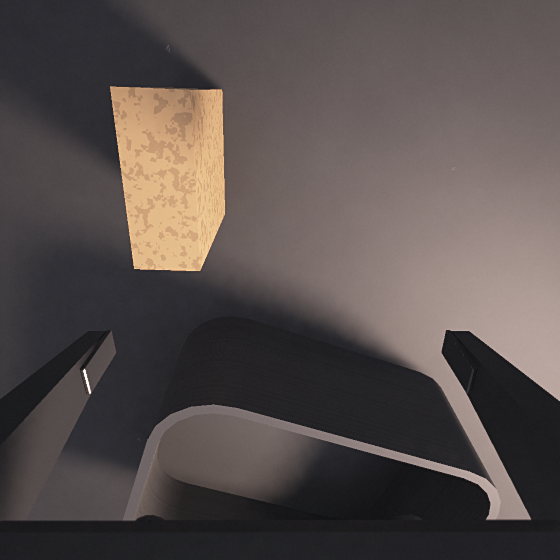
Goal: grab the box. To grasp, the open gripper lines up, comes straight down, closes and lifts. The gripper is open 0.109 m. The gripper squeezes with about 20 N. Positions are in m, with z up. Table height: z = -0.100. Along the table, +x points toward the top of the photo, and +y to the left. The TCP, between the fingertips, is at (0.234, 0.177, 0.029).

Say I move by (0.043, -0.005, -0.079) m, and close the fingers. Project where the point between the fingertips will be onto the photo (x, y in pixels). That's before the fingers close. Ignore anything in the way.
(288, 167)

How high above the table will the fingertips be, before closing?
0.050 m

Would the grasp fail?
Yes
